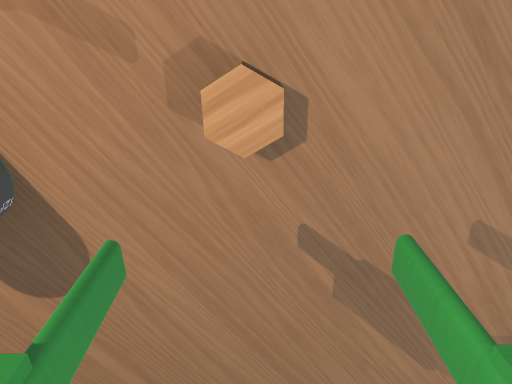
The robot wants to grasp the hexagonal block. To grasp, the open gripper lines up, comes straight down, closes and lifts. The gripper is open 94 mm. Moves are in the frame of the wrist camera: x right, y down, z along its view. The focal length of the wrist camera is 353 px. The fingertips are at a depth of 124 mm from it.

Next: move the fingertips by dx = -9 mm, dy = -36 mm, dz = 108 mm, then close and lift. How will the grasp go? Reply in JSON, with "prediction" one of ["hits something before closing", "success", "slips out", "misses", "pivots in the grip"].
{"prediction": "misses"}

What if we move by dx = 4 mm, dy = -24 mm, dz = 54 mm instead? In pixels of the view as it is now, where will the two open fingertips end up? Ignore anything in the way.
(173, 190) and (359, 187)

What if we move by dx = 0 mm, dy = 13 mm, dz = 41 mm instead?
(157, 269) and (358, 265)
